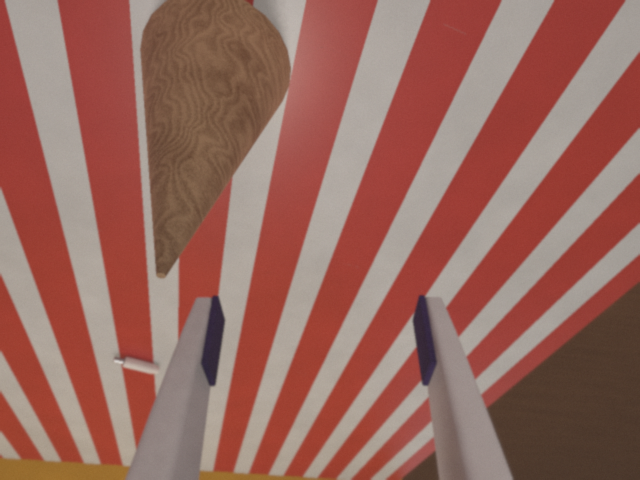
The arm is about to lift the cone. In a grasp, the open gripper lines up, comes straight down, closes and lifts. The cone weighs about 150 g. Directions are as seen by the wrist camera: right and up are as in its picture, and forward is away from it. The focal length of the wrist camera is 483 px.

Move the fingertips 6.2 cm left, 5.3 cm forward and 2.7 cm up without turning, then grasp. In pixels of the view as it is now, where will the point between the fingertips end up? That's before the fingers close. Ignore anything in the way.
[162, 220]

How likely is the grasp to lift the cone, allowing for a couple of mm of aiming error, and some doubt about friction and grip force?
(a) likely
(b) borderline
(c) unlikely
a
